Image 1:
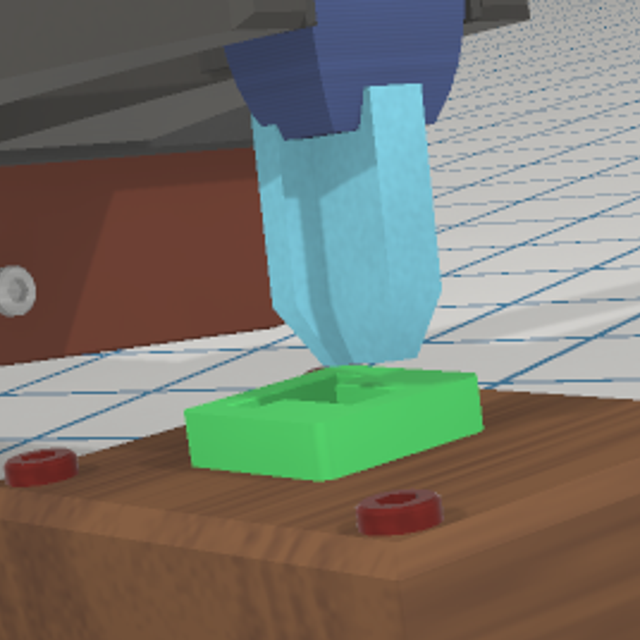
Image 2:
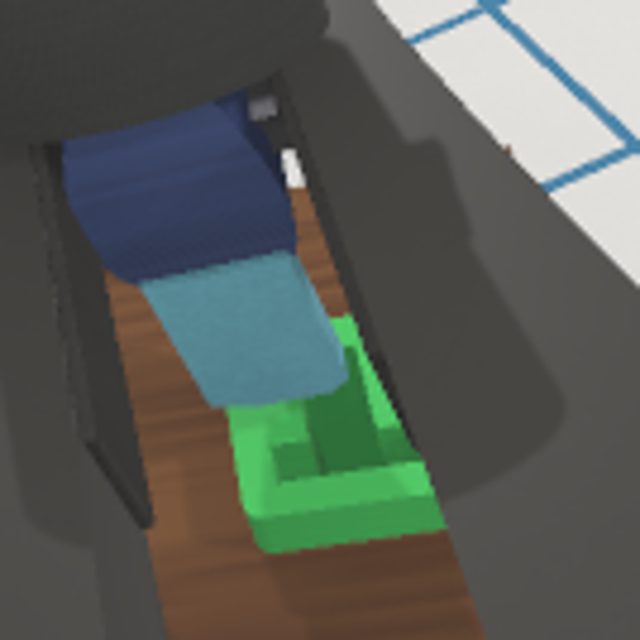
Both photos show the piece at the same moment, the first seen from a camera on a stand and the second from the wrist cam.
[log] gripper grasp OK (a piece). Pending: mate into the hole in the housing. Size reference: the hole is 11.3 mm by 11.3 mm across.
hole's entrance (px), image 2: [335, 407]
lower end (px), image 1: [378, 361]
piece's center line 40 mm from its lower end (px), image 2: [114, 43]
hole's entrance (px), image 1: [329, 392]

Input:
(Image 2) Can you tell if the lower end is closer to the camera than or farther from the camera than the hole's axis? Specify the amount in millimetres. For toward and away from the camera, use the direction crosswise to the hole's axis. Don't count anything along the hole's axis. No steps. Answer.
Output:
farther, 3 mm

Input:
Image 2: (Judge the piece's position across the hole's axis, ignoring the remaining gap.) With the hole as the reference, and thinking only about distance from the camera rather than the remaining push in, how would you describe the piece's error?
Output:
Further from the camera than the target

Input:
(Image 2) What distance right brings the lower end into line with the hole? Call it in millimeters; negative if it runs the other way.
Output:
3

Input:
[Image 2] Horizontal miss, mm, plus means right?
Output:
-3 mm
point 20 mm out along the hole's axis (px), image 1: [293, 134]
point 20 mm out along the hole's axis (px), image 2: [280, 235]
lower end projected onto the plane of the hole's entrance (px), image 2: [292, 382]
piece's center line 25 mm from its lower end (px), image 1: [343, 32]

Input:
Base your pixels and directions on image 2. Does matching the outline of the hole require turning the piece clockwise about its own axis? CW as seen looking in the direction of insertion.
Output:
no

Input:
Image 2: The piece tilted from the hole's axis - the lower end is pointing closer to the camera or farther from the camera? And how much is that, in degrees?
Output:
farther, 4°

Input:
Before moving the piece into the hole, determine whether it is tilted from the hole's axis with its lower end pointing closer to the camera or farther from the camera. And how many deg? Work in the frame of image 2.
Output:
farther, 4°
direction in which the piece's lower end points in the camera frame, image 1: [0.11, 0.98, 0.18]
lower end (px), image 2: [287, 366]
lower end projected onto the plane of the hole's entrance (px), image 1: [382, 386]

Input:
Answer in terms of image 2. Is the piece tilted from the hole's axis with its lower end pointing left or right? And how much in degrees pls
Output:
right, 6°
